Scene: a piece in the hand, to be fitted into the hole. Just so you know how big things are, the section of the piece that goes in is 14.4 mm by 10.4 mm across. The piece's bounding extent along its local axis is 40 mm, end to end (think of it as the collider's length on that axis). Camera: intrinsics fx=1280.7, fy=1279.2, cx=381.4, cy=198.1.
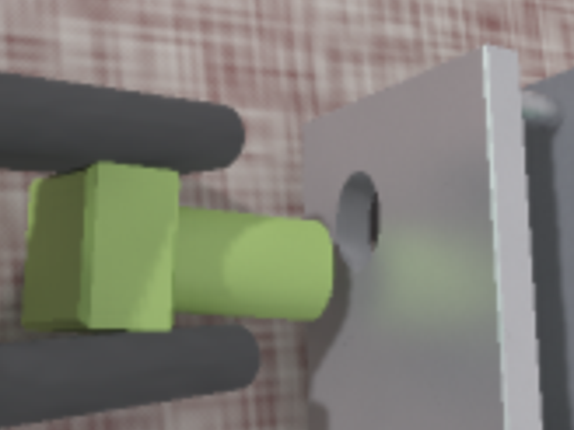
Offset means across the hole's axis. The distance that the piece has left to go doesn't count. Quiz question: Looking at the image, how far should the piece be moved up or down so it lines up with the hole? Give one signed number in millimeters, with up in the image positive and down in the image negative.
+7.9 mm

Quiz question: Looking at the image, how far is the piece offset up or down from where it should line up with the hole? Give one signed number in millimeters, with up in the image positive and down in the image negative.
-7.9 mm

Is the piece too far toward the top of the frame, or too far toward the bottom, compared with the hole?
Too far toward the bottom

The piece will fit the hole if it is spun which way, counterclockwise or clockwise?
counterclockwise

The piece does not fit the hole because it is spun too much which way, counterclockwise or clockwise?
clockwise

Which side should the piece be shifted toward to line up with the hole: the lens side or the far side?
the lens side
